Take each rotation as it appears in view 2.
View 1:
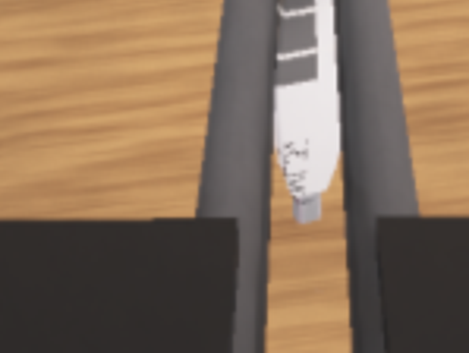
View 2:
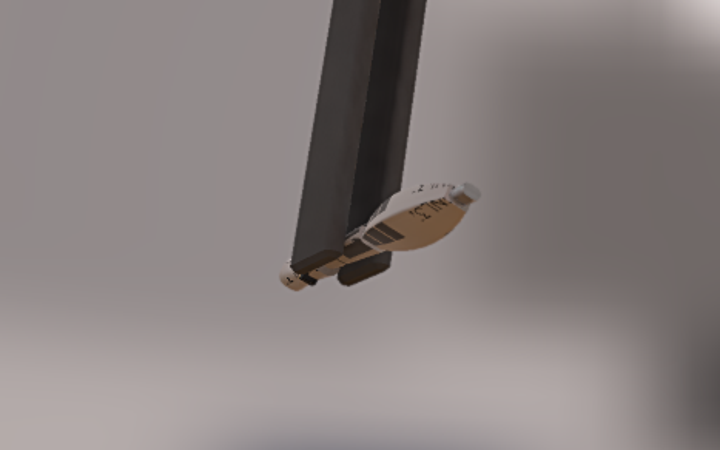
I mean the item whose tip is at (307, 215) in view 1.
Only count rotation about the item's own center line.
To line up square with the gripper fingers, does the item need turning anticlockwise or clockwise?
anticlockwise
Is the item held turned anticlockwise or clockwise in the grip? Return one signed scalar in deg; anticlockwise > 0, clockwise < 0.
-17
